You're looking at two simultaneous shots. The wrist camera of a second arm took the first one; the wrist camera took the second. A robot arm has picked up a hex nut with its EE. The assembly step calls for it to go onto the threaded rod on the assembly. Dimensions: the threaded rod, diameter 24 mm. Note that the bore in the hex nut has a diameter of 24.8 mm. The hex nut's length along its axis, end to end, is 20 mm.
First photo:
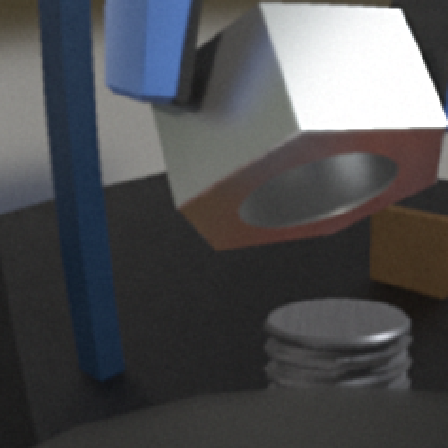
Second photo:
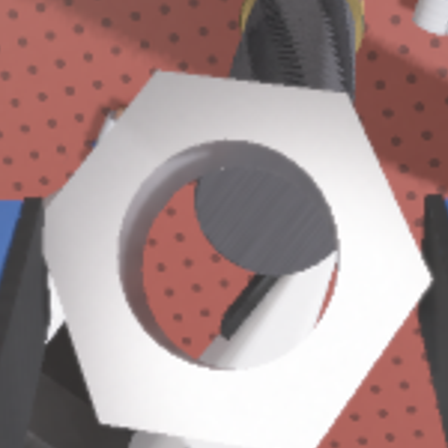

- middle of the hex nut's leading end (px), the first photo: x=319, y=193
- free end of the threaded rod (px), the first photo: x=337, y=316
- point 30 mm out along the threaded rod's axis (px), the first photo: x=337, y=124
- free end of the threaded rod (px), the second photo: x=272, y=204
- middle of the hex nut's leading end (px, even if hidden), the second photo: x=239, y=265
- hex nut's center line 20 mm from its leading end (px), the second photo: x=228, y=251
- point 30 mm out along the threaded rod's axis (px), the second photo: x=255, y=312
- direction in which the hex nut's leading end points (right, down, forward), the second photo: [0.07, 0.35, 0.94]
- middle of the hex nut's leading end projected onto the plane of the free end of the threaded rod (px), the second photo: x=252, y=199
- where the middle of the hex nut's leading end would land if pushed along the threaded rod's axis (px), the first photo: x=320, y=319
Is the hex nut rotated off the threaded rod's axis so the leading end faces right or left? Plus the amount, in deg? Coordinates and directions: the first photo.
right, 16°
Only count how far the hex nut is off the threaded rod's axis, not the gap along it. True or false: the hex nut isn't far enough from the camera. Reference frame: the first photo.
True
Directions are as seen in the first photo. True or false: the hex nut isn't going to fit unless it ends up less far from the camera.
False
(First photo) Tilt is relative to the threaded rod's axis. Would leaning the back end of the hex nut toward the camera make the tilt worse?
No
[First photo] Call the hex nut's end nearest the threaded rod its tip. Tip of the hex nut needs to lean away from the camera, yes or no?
Yes
